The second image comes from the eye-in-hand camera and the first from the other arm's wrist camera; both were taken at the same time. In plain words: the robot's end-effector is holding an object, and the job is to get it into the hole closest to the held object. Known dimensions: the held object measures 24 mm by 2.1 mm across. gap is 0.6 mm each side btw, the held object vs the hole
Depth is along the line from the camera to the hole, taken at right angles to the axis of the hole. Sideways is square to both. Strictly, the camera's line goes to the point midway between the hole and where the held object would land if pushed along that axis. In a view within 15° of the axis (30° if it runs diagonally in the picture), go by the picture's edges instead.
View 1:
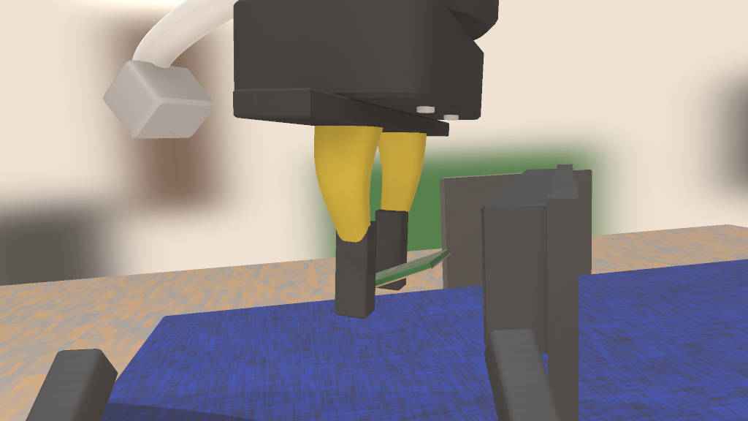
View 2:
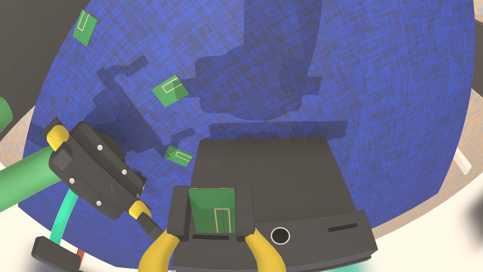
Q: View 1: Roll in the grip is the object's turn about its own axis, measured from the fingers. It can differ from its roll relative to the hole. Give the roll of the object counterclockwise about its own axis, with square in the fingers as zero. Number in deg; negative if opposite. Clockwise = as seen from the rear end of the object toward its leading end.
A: 0
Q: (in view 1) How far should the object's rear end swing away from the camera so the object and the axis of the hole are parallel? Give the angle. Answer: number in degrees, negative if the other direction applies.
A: -6
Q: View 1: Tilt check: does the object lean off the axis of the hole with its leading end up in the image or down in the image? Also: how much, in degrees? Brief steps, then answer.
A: Leading end at [440, 258]
20 mm back along its center line: [386, 276]
If it were straight, that would be at [382, 256]
The difference has a component of 19.8 px down in the image
At about 3.0 px/mm, that's 19.8 / 3.0 = 6.6 mm
Its rear end leans asin(6.6 / 20) = 19° that way, so its leading end points up in the image
Answer: up, 19 deg
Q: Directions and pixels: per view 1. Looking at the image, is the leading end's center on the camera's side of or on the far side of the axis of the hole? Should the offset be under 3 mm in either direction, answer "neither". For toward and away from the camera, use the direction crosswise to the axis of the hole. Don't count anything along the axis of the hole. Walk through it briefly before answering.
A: View 1: leading end at [440, 258], hole at [495, 276]
View 2: leading end at [216, 231], hole at [210, 237]
Let g be the gap along the axis, d the offset away from view 1's camera, and s the offset downward in view 1
s ≈ -4.8 mm
In view 1 it looks 17.0 mm out along the axis: 0.99 g - 0.13 d = 17.0
In view 2 it looks 4.6 mm across the axis (right is positive): 0.98 d + 0.19 s = 4.6
Solving: g = 17.9 mm, d = 5.6 mm
Answer: far side
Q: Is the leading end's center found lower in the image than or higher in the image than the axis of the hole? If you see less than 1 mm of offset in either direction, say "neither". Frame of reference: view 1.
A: higher
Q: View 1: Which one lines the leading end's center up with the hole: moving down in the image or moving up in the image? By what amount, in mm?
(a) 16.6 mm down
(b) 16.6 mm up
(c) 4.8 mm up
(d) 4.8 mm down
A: d
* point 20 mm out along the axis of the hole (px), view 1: [429, 273]
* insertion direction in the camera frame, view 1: [0.93, 0.00, -0.36]
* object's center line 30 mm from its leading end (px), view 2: [211, 192]
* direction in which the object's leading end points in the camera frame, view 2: [0.01, 0.94, 0.33]
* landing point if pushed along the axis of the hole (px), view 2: [219, 241]
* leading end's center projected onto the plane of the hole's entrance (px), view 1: [497, 259]
